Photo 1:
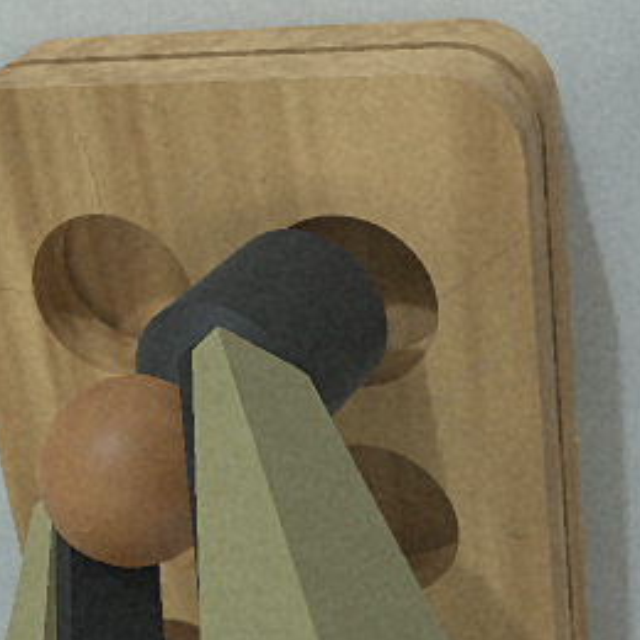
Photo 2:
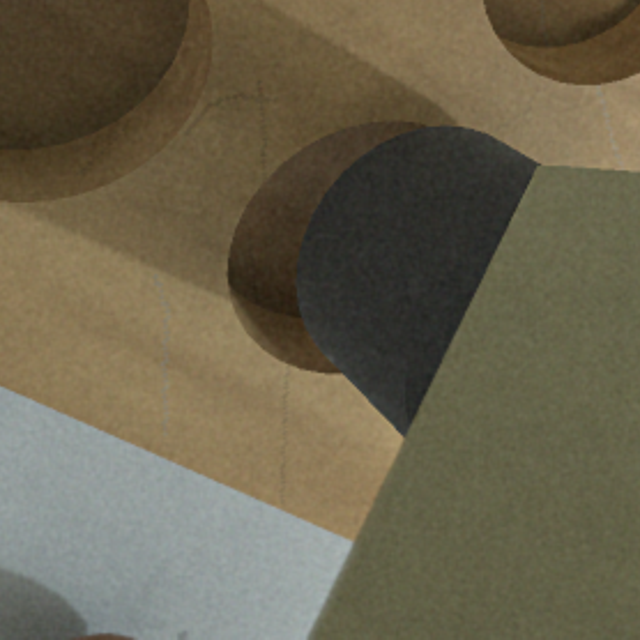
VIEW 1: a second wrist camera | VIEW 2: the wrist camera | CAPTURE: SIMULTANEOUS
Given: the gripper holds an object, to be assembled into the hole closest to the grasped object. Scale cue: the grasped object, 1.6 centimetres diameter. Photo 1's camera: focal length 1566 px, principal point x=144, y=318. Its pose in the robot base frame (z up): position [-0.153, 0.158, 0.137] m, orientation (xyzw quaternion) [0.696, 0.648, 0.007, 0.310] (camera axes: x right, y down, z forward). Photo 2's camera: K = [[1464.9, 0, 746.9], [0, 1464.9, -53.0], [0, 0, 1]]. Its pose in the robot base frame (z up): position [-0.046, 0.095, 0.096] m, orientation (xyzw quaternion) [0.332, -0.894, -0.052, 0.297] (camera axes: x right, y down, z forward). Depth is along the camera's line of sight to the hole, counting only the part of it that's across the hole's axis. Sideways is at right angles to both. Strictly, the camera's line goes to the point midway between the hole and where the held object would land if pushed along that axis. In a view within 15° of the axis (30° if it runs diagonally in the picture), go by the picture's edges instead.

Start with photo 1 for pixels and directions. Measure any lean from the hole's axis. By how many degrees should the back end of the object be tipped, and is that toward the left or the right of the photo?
7.6°, toward the right.

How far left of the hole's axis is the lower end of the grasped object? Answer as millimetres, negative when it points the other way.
+2.4

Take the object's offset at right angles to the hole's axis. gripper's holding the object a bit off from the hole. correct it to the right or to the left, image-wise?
to the right

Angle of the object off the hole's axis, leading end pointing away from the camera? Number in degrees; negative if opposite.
-5.4

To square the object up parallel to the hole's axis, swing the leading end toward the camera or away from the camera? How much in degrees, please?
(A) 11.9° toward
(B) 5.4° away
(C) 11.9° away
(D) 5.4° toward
B
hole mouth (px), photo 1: x=344, y=303
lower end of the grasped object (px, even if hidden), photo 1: x=306, y=310
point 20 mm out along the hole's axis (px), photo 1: x=271, y=412
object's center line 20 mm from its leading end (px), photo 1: x=190, y=417
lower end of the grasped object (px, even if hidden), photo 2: x=423, y=252
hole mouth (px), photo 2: x=371, y=249
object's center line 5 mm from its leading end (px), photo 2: x=460, y=280
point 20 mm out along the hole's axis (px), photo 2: x=484, y=430
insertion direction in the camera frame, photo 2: [-0.50, -0.29, 0.82]
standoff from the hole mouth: 3.5 mm
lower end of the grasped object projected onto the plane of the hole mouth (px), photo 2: x=406, y=226
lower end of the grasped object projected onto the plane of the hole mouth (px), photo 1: x=318, y=293
